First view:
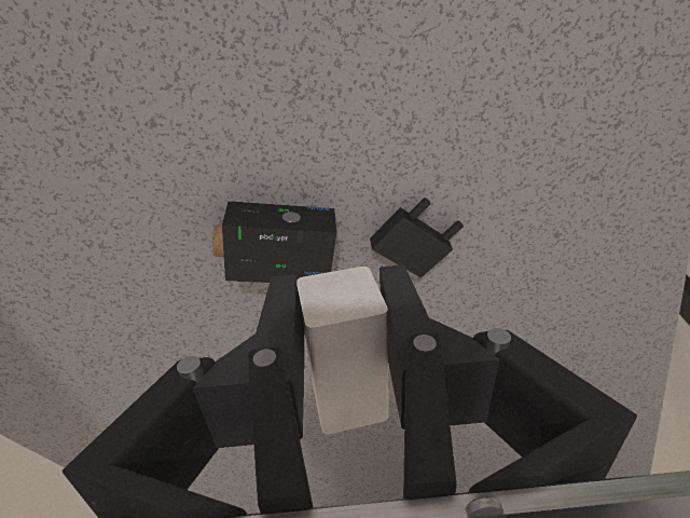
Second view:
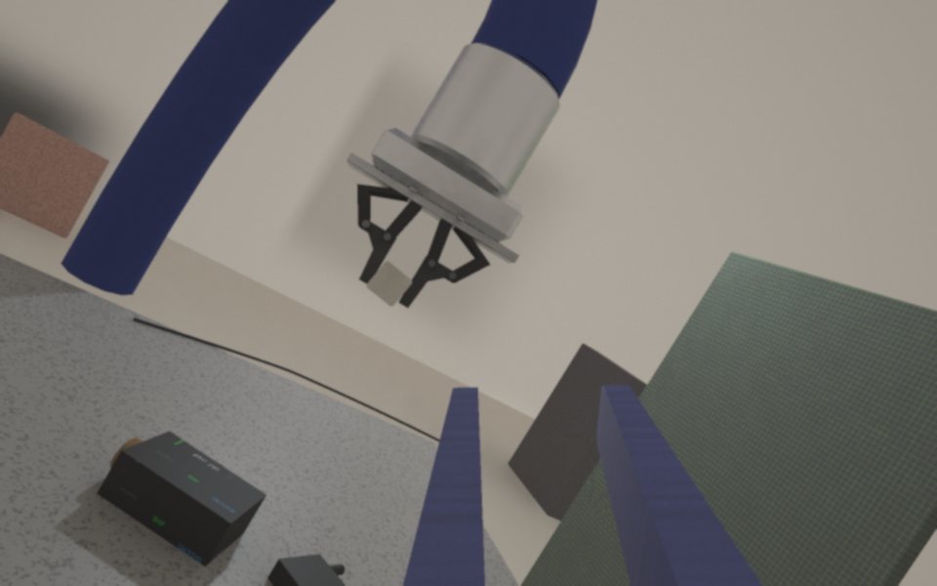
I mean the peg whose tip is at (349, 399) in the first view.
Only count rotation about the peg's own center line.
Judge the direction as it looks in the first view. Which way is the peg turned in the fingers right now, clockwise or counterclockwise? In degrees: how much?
9 deg counterclockwise

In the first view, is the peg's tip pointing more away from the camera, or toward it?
away
